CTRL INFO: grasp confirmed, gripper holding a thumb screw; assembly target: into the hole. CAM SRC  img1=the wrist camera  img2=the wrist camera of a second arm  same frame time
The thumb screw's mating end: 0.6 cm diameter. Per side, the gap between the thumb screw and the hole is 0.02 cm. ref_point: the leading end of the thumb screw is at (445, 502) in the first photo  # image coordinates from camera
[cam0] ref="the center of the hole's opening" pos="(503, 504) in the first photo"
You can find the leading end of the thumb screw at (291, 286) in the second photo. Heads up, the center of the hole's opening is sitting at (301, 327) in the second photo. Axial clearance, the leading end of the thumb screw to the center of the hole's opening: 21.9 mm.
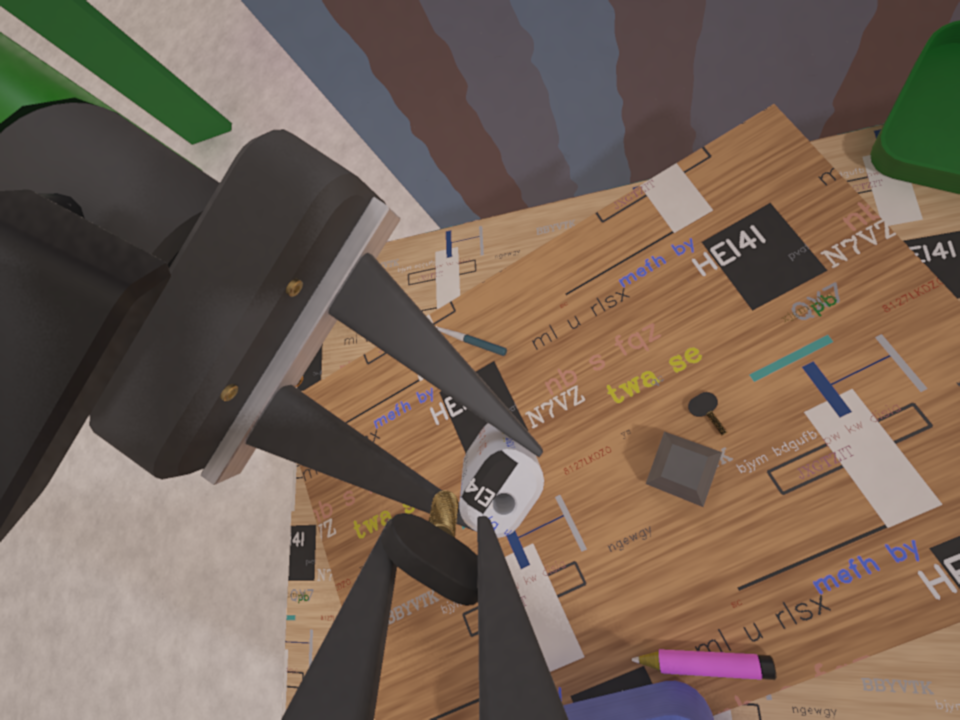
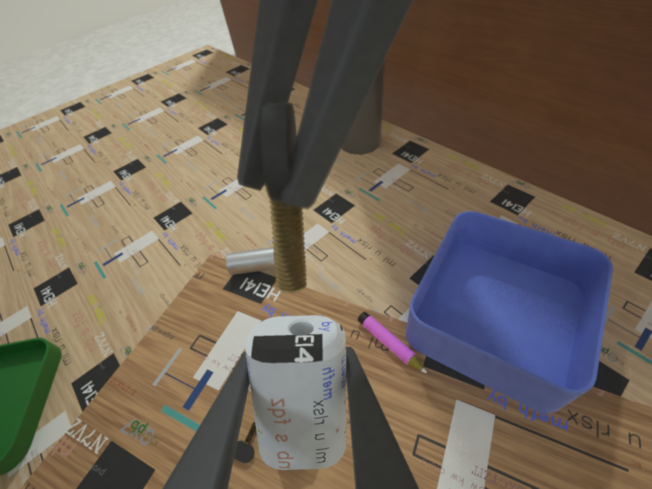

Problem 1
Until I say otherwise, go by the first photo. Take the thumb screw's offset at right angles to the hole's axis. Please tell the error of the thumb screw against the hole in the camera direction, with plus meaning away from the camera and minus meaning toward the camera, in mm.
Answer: -9.6 mm
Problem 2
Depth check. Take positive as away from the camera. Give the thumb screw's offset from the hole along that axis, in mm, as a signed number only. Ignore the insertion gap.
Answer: -9.6
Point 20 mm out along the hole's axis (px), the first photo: (508, 537)
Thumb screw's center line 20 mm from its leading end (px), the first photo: (439, 542)
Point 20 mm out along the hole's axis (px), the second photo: (297, 258)
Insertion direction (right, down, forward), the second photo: [0.03, 0.93, 0.37]
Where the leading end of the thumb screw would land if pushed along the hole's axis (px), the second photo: (298, 374)
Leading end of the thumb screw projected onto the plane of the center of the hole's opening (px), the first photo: (450, 471)
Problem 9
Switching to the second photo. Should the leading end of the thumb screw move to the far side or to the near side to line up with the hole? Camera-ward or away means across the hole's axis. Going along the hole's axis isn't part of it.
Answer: Far side
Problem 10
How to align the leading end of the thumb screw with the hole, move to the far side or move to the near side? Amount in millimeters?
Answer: 17.4 mm to the far side
